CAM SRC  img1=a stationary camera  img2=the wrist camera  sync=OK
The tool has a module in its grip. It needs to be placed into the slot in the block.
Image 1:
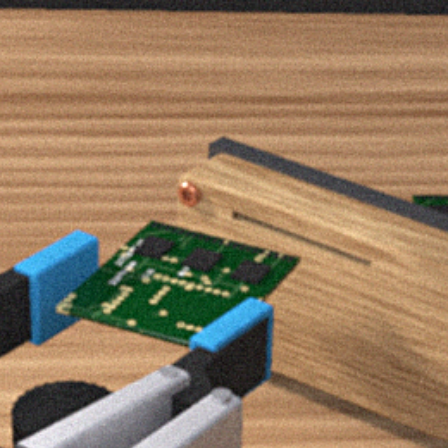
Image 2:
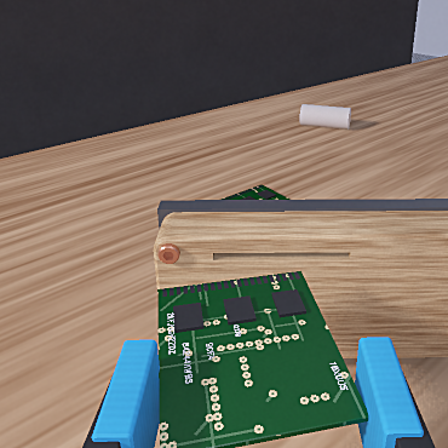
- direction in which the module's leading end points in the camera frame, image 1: [0.36, -0.53, 0.77]
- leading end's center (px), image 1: (225, 240)
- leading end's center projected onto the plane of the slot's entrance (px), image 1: (251, 223)
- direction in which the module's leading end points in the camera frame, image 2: [-0.21, -0.37, 0.90]
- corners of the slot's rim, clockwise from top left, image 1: (232, 210), (371, 261), (370, 270), (232, 219)
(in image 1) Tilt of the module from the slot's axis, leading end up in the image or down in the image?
up
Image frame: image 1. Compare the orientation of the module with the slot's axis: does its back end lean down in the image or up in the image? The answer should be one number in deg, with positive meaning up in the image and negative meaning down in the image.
-7.5
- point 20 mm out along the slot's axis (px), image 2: (285, 295)
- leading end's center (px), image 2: (231, 281)
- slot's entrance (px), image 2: (281, 256)
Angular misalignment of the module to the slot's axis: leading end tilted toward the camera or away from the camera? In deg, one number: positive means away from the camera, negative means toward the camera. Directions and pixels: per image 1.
8.4
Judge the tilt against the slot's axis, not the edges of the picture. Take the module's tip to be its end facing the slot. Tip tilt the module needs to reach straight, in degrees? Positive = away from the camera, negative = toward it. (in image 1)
-8.4°
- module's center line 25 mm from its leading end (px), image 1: (184, 281)
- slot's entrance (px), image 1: (300, 239)
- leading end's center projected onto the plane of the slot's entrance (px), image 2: (233, 258)
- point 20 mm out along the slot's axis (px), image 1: (257, 268)
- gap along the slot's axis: 12.4 mm
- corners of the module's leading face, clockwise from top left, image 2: (158, 288), (300, 270), (299, 274), (159, 293)
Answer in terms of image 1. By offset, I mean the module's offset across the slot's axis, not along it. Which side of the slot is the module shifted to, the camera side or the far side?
The far side, 11.9 mm.
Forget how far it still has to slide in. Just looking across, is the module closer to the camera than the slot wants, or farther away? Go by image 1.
farther away
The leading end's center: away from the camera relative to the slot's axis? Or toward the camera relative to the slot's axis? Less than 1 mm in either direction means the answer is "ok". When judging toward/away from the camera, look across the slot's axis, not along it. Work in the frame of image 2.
ok
